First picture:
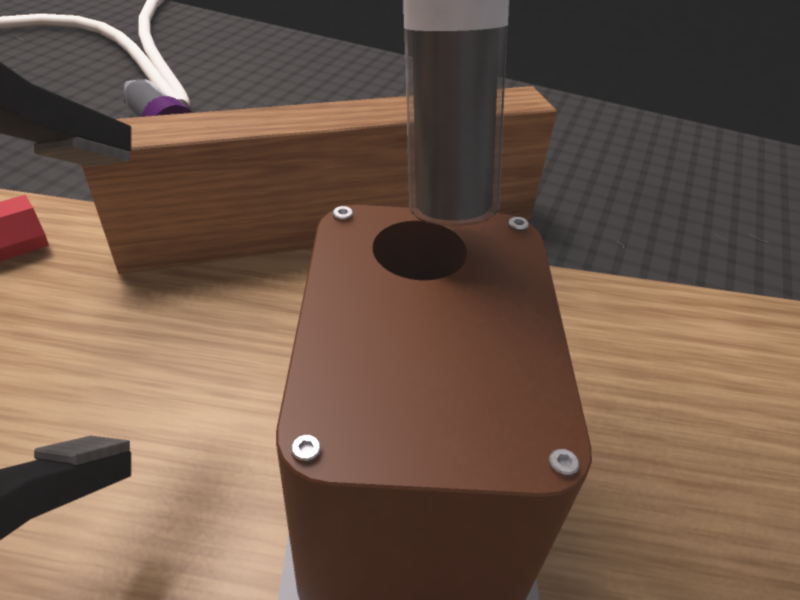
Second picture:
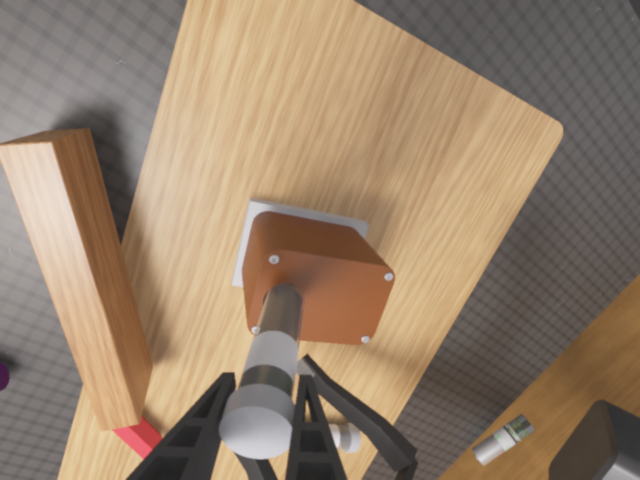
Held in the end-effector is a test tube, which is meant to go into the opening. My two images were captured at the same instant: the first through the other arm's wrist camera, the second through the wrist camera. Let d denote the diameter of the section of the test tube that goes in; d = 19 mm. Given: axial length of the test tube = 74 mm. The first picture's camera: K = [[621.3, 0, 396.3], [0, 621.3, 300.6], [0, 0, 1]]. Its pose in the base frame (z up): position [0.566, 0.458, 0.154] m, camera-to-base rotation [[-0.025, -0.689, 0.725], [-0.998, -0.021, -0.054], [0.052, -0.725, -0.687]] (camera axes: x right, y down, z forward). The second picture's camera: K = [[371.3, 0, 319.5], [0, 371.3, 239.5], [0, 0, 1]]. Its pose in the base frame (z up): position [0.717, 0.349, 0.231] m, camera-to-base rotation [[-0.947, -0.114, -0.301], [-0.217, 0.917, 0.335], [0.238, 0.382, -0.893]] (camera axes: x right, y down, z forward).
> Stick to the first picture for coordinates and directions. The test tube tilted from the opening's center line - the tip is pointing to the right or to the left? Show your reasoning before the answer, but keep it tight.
Tip at (453, 211)
30 mm back along its center line: (455, 62)
If it were straight, that would be at (473, 74)
The difference has a component of 18.8 px to the left
At about 5.42 px/mm, that's 18.8 / 5.42 = 3.5 mm
Its rear end leans asin(3.5 / 30) = 7° that way, so its tip points to the right
So: right
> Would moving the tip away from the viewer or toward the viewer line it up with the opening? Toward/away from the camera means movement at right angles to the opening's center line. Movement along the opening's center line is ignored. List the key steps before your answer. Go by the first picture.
The first picture: tip at (453, 211), opening at (419, 248)
The second picture: tip at (285, 299), opening at (283, 301)
Let g be the gap along the axis, d the offset away from the first picture's camera, and s the offset to the right in the first picture
s ≈ 6.4 mm
In the first picture it looks 8.5 mm out along the axis: 0.78 g + 0.62 d - 0.02 s = 8.5
In the second picture it looks -0.6 mm out along the axis: 0.55 g - 0.45 d - 0.71 s = -0.6
Solving: g = 9.1 mm, d = 2.4 mm
So: toward
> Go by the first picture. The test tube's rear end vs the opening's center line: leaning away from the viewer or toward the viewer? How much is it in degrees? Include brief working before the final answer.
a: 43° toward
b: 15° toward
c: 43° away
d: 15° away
If it were straight, the test tube would be seen about 55° from end-on
It's seen about 70° from end-on
Its rear end leans 70 - 55 = 15° away from the viewer, so its tip points toward the viewer
So: d
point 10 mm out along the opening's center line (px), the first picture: (423, 211)
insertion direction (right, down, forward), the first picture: [-0.05, 0.72, 0.69]
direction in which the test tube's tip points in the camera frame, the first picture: [0.03, 0.88, 0.47]
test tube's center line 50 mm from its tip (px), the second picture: (268, 376)
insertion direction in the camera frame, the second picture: [-0.24, -0.38, 0.89]
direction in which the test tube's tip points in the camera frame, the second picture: [0.04, -0.41, 0.91]
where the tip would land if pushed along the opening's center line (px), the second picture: (283, 289)
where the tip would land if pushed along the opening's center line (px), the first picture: (449, 245)
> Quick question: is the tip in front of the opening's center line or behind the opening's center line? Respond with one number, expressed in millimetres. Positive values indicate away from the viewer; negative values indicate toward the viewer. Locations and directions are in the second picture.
-6.7
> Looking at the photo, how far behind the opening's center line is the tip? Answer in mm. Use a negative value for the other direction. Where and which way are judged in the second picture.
-6.7
